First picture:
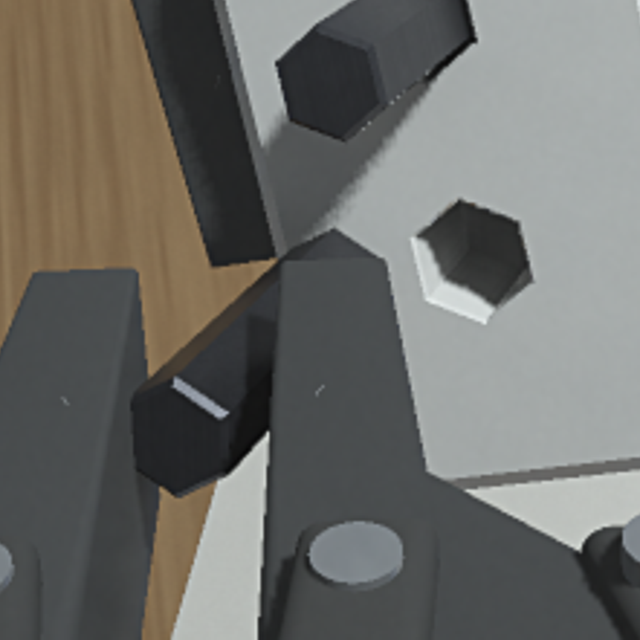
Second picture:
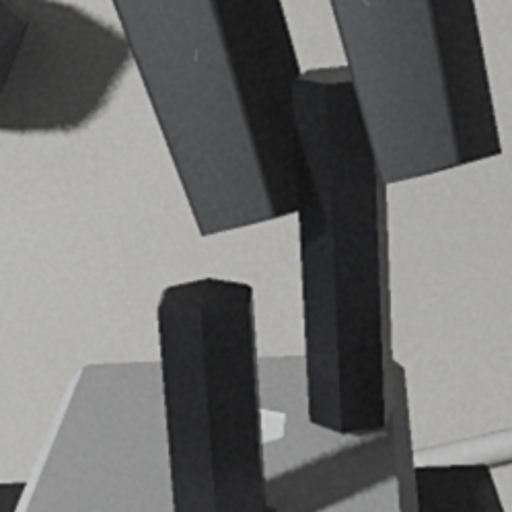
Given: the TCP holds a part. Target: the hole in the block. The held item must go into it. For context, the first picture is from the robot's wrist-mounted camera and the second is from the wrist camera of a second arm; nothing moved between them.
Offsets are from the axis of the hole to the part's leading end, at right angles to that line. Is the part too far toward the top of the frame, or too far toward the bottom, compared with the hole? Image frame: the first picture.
Too far toward the bottom

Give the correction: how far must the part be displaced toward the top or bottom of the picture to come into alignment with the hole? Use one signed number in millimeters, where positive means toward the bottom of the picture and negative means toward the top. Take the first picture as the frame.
-2 mm

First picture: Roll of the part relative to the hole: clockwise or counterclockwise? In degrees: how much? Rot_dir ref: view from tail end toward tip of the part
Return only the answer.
clockwise, 14°

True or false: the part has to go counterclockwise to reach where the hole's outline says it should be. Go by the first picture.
True.
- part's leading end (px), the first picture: (336, 276)
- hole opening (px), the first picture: (472, 261)
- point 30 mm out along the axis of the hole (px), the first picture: (338, 422)
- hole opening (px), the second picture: (236, 427)
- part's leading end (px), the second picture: (352, 418)
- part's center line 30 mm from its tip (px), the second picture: (337, 78)
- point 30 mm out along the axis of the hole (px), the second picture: (213, 89)
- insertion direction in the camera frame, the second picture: [0.04, 0.95, 0.31]
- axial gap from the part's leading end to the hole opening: 1 mm
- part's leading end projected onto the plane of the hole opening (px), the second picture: (352, 425)
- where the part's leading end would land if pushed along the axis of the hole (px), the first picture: (339, 274)

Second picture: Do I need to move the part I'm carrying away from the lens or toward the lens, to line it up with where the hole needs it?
I need to move it away from the lens.
